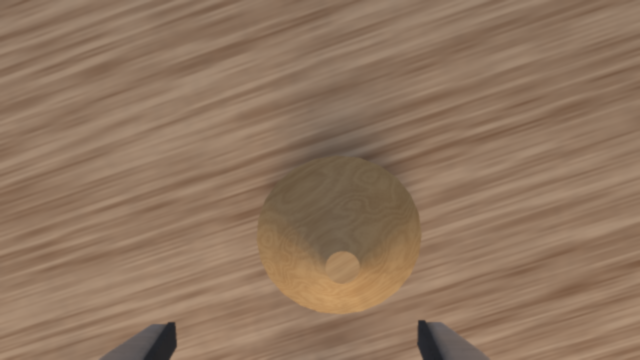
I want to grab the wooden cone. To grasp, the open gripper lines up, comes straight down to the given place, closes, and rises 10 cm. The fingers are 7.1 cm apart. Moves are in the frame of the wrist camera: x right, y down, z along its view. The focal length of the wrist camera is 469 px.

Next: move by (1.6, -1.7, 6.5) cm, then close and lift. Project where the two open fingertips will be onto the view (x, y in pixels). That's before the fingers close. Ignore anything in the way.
(258, 246) and (422, 244)

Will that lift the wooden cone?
No.
